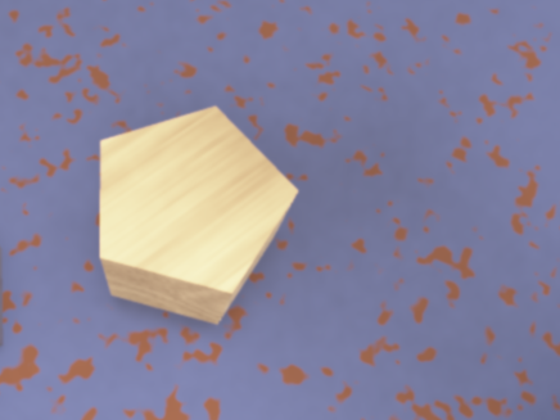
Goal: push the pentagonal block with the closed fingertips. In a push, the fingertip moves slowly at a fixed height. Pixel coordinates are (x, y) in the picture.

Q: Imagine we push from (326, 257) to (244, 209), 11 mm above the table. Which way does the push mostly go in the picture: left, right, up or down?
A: left

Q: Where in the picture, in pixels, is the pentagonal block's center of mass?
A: (186, 220)

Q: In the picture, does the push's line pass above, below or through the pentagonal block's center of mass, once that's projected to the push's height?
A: Above it

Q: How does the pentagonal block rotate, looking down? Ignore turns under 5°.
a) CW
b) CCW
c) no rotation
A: b
